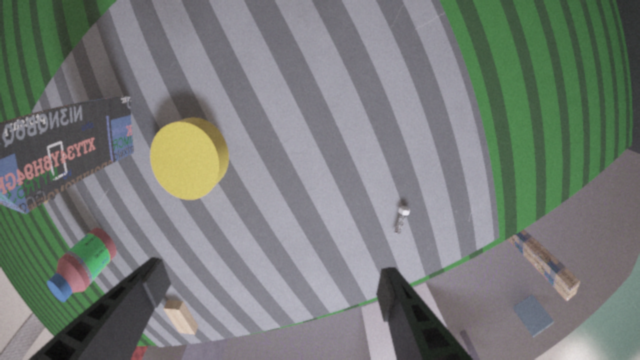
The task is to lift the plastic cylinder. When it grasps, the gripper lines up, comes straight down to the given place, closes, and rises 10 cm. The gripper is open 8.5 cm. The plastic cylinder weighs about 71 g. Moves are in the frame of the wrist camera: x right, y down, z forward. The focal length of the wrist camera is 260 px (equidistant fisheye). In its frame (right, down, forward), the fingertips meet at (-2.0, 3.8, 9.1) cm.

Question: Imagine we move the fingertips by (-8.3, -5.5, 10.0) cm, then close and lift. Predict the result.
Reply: It's held firmly, and lifts cleanly.

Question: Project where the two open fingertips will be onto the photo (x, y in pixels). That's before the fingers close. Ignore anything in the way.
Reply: (149, 160) and (240, 158)

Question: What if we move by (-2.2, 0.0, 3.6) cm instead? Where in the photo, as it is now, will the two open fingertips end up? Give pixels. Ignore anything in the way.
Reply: (169, 246) and (320, 255)

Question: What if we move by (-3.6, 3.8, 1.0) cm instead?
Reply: (135, 321) and (289, 346)

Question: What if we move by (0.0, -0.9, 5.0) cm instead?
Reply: (211, 230) and (359, 233)

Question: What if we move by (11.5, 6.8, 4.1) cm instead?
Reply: (404, 351) and (508, 326)
